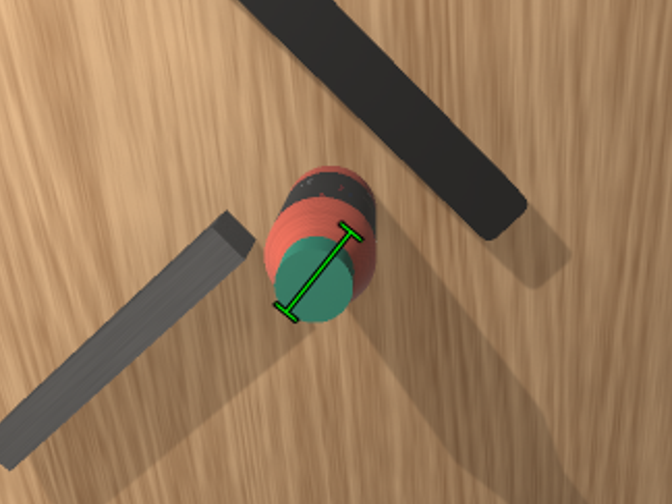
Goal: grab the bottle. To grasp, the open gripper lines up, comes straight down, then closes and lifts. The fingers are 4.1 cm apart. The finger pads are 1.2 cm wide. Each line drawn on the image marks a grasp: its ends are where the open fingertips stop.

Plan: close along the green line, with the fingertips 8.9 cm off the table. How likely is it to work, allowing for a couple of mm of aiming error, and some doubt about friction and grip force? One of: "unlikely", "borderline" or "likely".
likely
